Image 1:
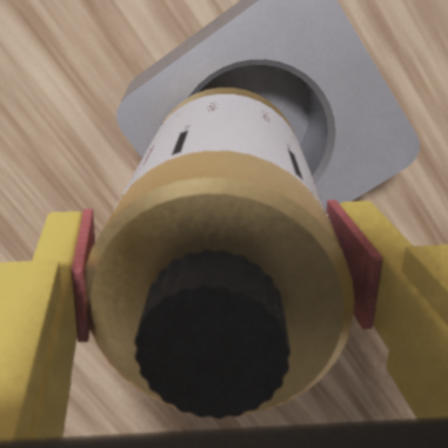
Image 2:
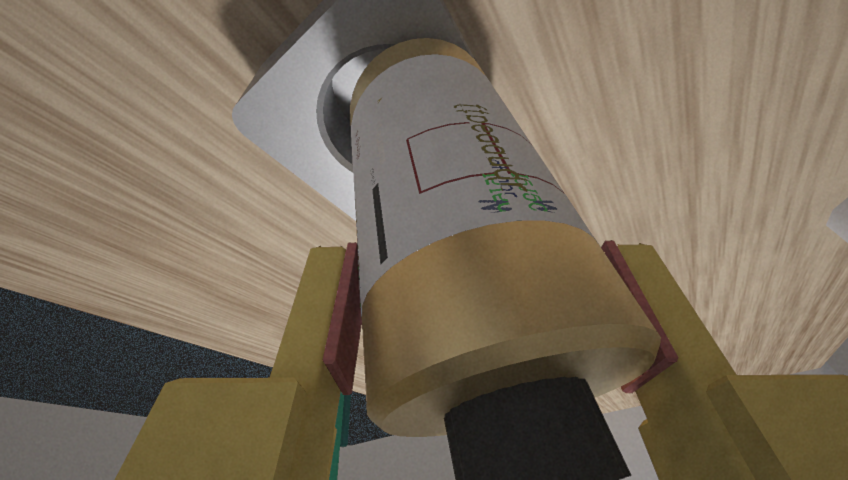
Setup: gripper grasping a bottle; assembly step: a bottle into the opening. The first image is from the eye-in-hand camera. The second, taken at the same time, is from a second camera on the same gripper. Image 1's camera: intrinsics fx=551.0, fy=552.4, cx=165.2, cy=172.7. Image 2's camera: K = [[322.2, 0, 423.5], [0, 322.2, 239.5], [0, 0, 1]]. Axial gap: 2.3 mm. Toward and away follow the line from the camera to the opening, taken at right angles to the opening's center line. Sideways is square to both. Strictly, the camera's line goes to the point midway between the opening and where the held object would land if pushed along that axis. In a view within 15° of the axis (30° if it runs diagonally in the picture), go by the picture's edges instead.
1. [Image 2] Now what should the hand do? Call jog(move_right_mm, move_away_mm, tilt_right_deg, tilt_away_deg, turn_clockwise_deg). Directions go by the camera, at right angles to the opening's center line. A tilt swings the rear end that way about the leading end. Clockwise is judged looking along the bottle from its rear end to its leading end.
jog(-10.1, 5.2, -5, -2, 0)
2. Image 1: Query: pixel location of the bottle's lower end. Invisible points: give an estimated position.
(224, 158)
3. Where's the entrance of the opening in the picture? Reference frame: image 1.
(254, 139)
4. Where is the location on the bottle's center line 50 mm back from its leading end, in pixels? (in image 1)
(220, 216)
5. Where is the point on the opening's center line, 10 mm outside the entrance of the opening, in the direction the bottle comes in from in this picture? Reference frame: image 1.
(258, 149)
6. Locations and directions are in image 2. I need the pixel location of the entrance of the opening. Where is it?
(392, 125)
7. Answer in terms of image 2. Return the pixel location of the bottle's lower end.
(420, 113)
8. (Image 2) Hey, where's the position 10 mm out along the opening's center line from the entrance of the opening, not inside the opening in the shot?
(393, 140)
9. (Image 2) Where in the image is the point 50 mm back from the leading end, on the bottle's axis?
(454, 216)
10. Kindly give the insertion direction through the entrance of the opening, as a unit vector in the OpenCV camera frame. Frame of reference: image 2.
[-0.08, -0.75, 0.66]
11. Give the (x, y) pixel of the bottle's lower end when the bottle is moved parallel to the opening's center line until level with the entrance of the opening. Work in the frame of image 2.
(419, 109)
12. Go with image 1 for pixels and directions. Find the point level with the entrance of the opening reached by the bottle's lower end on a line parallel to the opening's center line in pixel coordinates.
(224, 155)
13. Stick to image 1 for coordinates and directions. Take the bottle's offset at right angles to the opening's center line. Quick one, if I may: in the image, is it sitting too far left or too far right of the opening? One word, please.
left
